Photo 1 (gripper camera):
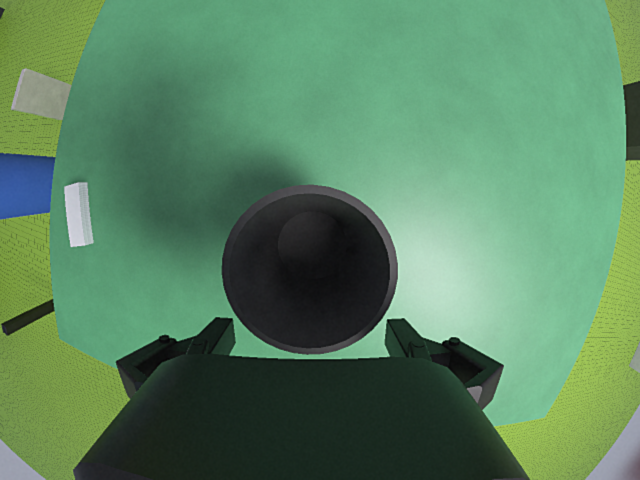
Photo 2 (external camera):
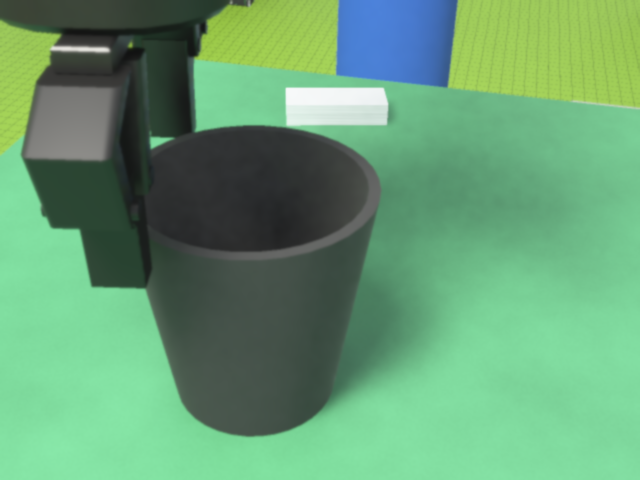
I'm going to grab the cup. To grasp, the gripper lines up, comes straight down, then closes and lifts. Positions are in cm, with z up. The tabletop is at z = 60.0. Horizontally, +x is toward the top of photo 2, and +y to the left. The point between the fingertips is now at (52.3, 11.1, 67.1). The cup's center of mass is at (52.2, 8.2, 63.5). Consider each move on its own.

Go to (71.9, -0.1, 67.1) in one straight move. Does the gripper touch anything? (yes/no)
yes

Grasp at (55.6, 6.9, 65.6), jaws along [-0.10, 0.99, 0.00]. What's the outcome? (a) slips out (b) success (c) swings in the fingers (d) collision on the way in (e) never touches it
d
